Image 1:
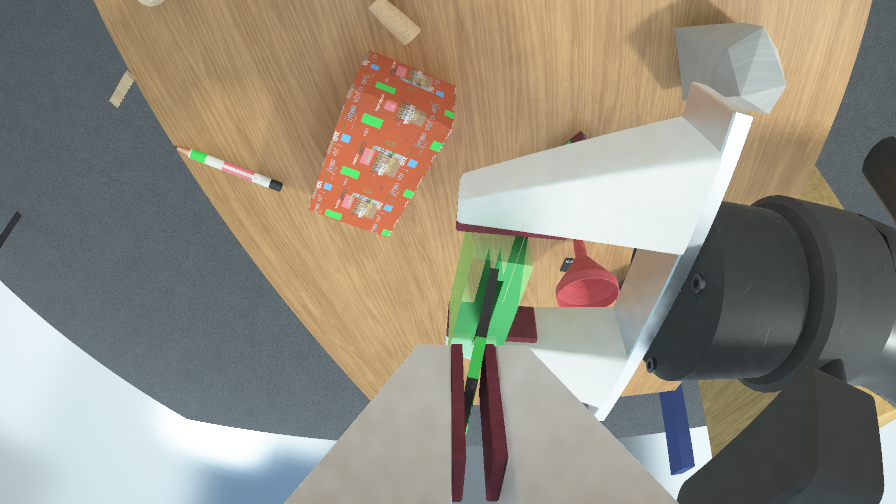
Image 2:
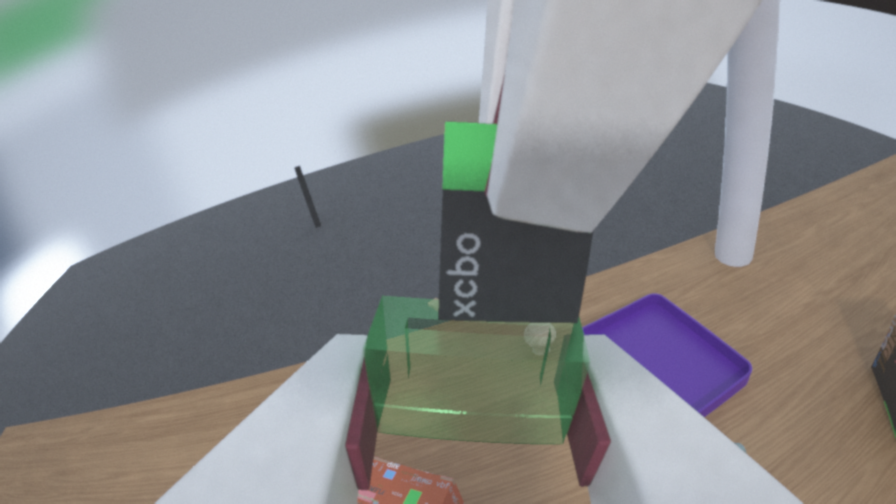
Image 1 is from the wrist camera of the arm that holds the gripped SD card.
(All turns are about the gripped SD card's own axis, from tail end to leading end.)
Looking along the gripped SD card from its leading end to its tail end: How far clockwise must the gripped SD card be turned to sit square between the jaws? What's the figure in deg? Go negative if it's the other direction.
+3

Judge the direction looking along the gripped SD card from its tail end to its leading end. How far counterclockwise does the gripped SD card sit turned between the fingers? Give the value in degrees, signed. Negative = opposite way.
-3
